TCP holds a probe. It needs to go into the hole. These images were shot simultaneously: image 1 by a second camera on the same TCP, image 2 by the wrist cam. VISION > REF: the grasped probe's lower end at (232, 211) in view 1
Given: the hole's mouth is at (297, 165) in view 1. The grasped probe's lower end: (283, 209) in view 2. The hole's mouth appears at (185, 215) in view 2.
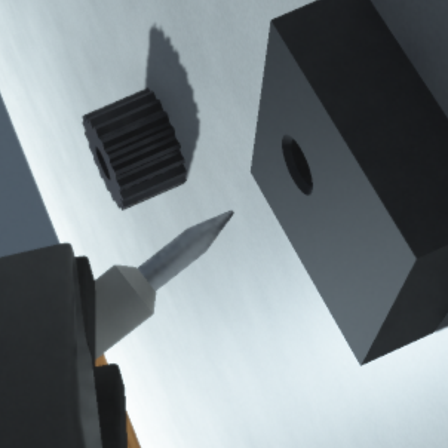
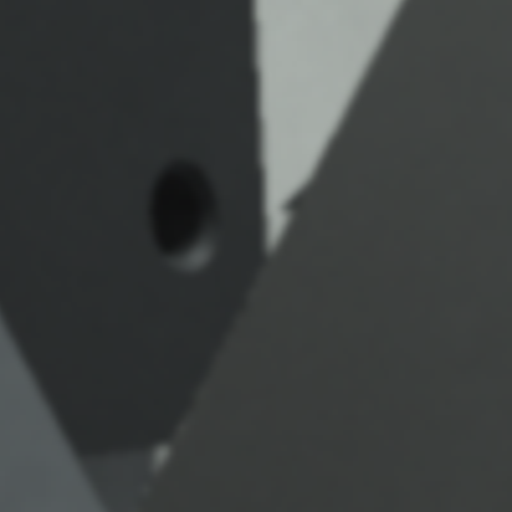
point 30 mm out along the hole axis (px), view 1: (90, 255)
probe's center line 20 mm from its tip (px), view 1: (112, 306)
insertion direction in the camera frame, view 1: [0.91, -0.41, 0.07]
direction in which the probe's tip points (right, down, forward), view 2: [-0.78, 0.33, 0.53]
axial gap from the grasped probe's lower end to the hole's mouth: 11 mm
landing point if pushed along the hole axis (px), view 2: (163, 222)
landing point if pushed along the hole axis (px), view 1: (307, 179)
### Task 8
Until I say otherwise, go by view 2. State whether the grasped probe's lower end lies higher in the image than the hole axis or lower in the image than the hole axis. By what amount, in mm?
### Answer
0 mm
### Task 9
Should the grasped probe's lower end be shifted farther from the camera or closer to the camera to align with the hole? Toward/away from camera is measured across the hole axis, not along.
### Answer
farther
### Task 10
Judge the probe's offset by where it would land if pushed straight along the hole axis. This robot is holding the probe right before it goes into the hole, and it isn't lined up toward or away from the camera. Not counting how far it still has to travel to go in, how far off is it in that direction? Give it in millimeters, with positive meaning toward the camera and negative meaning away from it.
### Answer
+3 mm
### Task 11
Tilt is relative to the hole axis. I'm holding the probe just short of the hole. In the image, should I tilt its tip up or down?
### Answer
Up
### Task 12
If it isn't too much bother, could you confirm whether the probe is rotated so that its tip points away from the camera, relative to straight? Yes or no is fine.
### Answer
Yes
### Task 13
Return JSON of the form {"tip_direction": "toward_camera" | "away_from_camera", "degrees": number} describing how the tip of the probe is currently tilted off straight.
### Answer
{"tip_direction": "away_from_camera", "degrees": 10}
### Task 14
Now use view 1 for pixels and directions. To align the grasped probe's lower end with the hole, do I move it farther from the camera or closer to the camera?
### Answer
farther
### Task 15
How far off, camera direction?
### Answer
2 mm too close to the camera.
